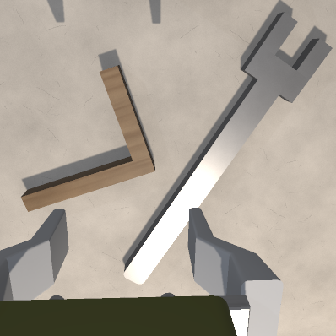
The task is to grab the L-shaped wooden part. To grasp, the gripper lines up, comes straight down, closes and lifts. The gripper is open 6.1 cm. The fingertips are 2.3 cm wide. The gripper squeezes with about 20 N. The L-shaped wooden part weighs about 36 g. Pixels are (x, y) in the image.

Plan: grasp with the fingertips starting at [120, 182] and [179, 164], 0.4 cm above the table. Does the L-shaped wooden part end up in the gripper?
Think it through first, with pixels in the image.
Way in: a finger hits the L-shaped wooden part at [114, 177].
Answer: No.
